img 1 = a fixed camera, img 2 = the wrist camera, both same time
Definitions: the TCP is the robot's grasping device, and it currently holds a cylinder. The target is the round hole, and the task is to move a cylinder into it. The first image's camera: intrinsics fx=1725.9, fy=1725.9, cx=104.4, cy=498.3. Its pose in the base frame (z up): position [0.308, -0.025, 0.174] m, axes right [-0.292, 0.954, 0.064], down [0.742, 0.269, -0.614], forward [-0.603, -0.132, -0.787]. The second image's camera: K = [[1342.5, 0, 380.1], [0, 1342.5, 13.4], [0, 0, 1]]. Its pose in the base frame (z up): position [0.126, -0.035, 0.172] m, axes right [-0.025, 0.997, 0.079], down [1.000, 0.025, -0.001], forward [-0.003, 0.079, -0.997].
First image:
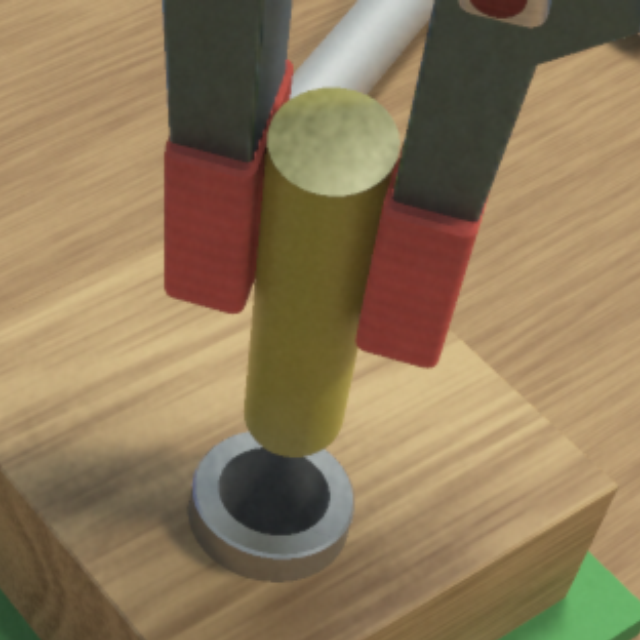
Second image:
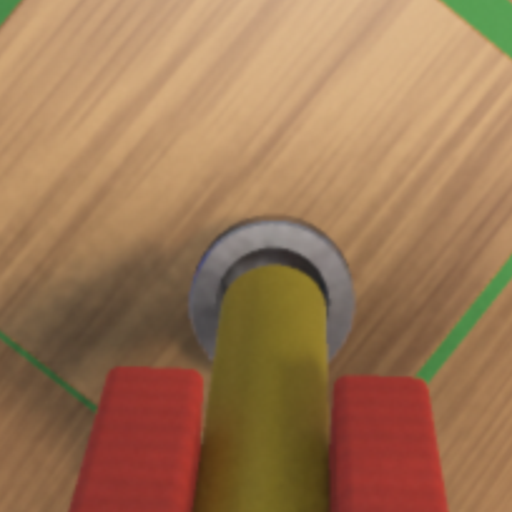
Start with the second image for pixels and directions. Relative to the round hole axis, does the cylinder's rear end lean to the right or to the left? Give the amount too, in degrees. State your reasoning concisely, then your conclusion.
Tip at (273, 313)
30 mm back along its center line: (264, 456)
If it were straight, that would be at (273, 381)
The difference has a component of 8.5 px to the left
At about 10.25 px/mm, that's 8.5 / 10.25 = 0.8 mm
Its rear end leans asin(0.8 / 30) = 2° that way, so its tip points to the right
=> Left, 2°
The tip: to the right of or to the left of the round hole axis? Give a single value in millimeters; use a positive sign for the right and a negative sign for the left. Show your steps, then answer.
Tip at (273, 313), round hole at (272, 304)
Gap along the axis ≈ 13.8 mm
Pushed straight in, it lands at (273, 289)
Its miss has a component of 0.9 px to the right
Scale that way ≈ 7.71 px/mm
Offset = 0.9 / 7.71 = 0.1 mm
=> 0.1
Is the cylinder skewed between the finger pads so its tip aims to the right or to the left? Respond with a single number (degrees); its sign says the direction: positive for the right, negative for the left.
0
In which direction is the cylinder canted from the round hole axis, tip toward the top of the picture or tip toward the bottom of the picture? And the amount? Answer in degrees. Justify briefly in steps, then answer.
Tip at (273, 313)
30 mm back along its center line: (264, 456)
If it were straight, that would be at (273, 381)
The difference has a component of 78.1 px toward the bottom of the picture
At about 10.22 px/mm, that's 78.1 / 10.22 = 7.6 mm
Its rear end leans asin(7.6 / 30) = 15° that way, so its tip points toward the top of the picture
=> Up, 15°
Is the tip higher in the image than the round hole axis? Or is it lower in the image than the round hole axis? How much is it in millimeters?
Higher, 1.8 mm
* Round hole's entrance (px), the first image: (274, 490)
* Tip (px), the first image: (293, 412)
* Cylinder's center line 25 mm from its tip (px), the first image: (308, 311)
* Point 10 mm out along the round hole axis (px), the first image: (285, 442)
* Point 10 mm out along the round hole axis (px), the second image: (272, 321)
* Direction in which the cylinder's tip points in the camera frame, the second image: [-0.05, -0.25, 0.97]
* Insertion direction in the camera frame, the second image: [-0.08, 0.00, 1.00]
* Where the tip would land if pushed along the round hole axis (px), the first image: (278, 480)
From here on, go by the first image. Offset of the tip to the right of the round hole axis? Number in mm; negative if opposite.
0.2
